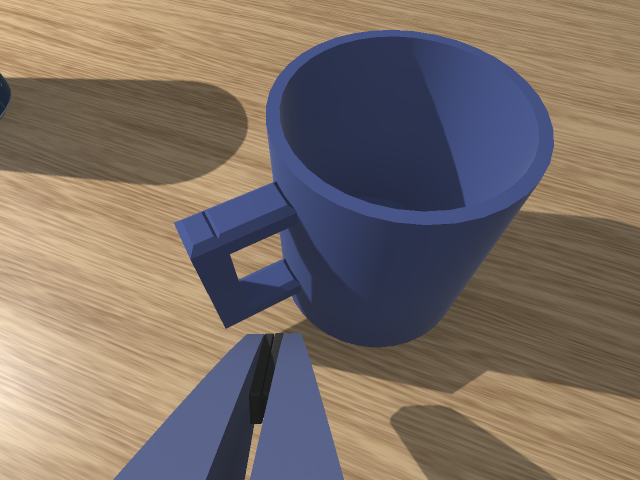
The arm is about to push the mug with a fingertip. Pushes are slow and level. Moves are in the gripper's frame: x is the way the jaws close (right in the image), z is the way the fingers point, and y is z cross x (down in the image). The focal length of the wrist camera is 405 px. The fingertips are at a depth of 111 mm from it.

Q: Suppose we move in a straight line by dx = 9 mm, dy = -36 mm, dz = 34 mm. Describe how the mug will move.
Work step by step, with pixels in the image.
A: The push goes from (274, 344) to (306, 201).
In the image, it goes mostly up.
The center of mass is at (366, 222). Projected to the push's height, it's at (368, 212).
The push's line passes left of the center of mass.
Pushing up, left of the center of mass, turns it clockwise.
Answer: It slides, and turns clockwise by about 25° (seen from above).
